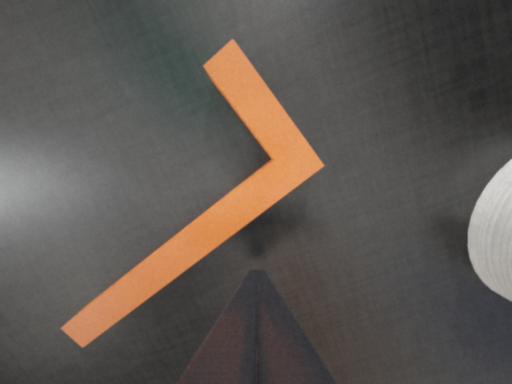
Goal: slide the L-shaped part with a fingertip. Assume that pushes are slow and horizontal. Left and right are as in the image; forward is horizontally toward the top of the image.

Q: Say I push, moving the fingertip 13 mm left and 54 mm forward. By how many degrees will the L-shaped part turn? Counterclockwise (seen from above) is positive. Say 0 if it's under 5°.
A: 15

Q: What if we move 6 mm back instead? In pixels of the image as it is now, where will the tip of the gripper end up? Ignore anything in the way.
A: [257, 282]

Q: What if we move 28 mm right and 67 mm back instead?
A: [303, 371]
